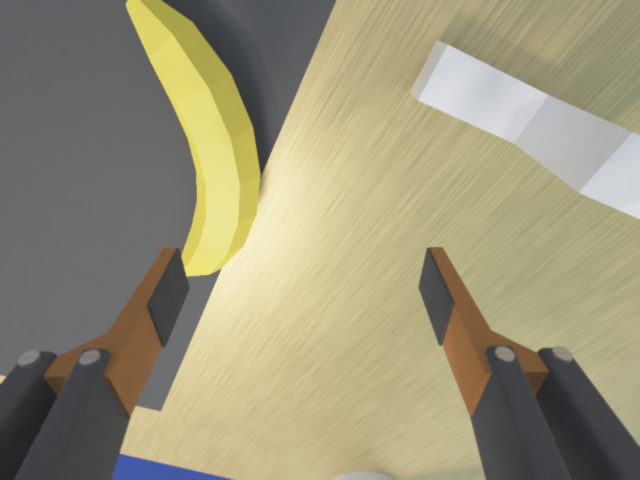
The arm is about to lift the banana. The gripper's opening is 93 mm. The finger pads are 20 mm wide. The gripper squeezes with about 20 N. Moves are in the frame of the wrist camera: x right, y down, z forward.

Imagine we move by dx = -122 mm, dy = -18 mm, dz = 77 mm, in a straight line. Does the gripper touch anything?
Yes

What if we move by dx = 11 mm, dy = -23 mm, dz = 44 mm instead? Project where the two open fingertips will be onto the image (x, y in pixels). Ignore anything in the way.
(238, 217) and (419, 217)

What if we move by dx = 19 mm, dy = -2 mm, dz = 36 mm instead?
(250, 259) and (439, 258)
